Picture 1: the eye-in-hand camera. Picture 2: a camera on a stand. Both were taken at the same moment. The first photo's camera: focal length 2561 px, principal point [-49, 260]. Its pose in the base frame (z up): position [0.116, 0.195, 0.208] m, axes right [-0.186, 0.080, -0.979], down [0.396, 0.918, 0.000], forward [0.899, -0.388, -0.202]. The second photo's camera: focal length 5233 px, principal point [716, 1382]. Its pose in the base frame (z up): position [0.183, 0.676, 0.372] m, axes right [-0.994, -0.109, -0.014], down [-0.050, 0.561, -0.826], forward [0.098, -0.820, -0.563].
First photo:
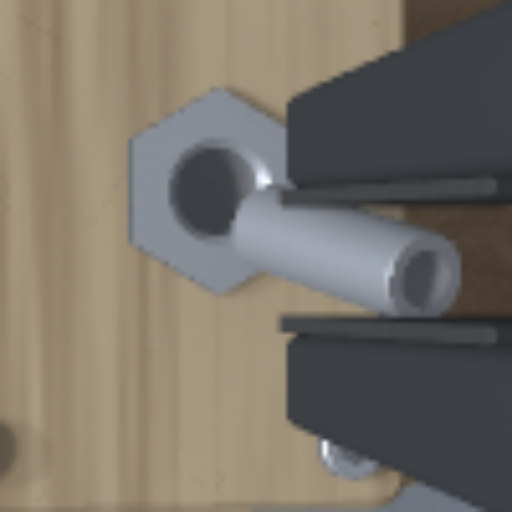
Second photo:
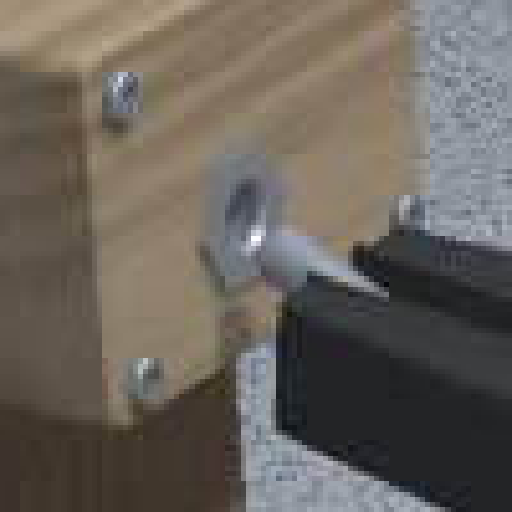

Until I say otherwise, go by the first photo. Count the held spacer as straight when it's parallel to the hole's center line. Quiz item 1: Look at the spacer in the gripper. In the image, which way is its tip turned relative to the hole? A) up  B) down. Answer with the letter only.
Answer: A
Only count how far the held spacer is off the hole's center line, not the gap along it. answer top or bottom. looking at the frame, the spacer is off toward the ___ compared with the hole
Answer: bottom
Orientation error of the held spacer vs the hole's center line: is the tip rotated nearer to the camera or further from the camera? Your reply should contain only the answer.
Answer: Nearer
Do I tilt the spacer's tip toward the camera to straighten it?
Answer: No.
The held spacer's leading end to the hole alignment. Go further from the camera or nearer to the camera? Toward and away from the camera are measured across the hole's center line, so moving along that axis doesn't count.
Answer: Nearer
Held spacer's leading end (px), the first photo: [269, 226]
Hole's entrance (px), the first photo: [219, 191]
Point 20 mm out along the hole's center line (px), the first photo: [299, 184]
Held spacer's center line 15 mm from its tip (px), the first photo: [382, 264]
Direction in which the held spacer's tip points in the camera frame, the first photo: [-0.47, -0.21, 0.86]
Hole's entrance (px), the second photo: [246, 217]
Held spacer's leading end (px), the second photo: [280, 253]
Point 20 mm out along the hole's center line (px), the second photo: [392, 248]
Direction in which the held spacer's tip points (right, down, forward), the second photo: [-0.72, -0.59, 0.37]
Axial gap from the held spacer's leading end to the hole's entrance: 6.6 mm
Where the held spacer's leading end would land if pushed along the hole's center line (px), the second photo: [232, 243]
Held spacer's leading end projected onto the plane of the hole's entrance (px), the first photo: [243, 227]
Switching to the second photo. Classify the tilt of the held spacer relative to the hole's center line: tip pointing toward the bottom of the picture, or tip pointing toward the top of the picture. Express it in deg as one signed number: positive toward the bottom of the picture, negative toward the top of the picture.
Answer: -21
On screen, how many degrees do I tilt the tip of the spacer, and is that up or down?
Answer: 21°, down
